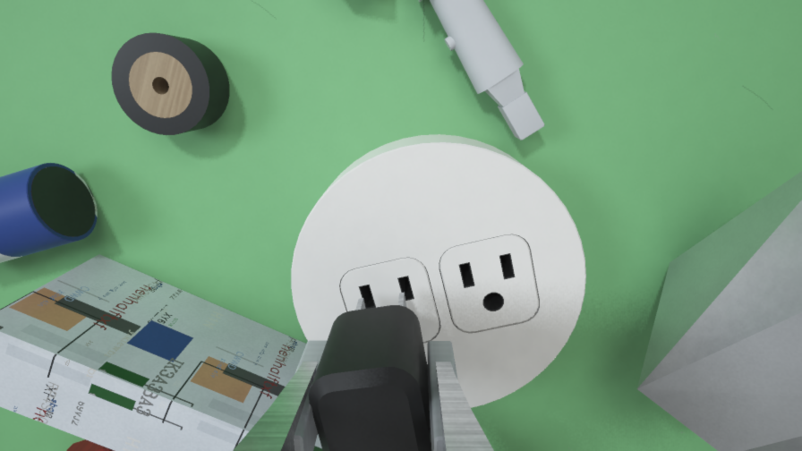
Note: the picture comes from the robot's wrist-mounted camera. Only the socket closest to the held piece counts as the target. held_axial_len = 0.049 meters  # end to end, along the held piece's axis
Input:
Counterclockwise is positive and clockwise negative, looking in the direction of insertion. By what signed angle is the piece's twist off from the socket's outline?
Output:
-4°

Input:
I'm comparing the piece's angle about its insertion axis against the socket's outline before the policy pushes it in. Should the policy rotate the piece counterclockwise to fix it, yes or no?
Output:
Yes.

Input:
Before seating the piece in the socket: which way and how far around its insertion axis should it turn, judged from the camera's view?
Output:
counterclockwise 4°

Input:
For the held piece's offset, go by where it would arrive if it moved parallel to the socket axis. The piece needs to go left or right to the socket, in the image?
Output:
Right

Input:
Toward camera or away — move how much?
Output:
1.7 mm toward the camera.

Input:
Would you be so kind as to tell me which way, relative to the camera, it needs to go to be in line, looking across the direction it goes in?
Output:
Toward the camera

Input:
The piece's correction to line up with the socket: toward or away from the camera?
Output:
Toward
